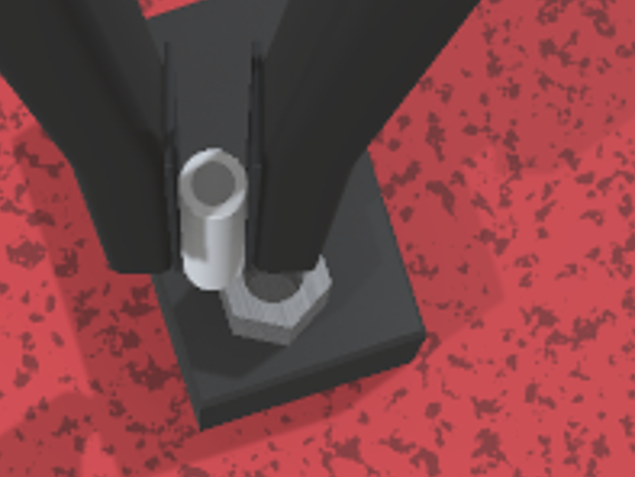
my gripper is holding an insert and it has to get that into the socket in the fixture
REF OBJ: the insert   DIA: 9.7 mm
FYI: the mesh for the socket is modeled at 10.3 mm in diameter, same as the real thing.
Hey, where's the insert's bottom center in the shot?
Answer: [213, 260]
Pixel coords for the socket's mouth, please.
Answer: [273, 271]
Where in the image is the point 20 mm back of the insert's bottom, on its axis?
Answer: [213, 197]
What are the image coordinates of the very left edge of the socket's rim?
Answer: [242, 269]
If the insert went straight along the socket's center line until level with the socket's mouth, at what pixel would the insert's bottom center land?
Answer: [213, 266]
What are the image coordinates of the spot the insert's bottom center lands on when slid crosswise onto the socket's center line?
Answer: [274, 265]
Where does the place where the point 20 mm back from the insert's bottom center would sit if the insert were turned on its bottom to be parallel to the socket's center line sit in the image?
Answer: [213, 197]
